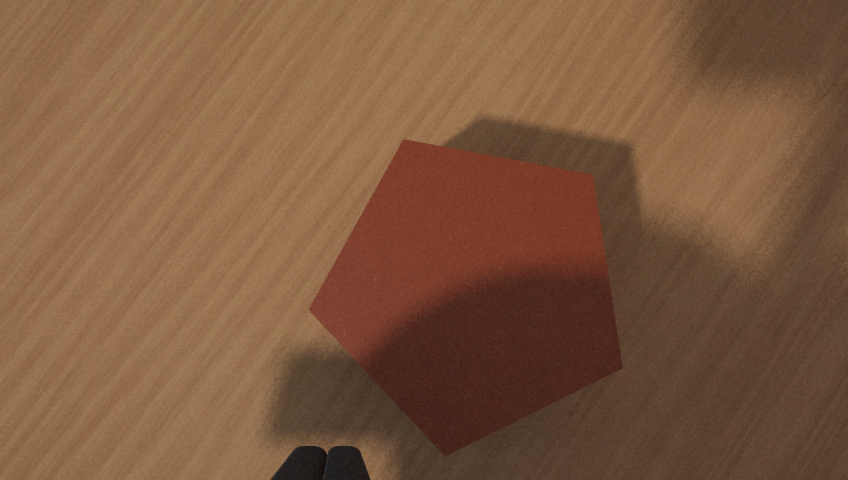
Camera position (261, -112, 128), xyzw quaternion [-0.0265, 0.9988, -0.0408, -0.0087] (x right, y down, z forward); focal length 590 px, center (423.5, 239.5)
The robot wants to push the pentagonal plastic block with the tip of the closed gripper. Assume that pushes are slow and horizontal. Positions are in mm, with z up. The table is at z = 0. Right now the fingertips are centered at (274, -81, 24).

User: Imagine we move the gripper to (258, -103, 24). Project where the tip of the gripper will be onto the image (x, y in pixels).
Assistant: (429, 339)

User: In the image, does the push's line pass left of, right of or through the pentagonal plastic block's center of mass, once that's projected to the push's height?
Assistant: Through it

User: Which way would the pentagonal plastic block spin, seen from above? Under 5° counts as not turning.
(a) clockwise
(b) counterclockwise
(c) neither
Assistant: c

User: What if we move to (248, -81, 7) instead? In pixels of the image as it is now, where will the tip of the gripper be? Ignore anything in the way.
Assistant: (468, 445)
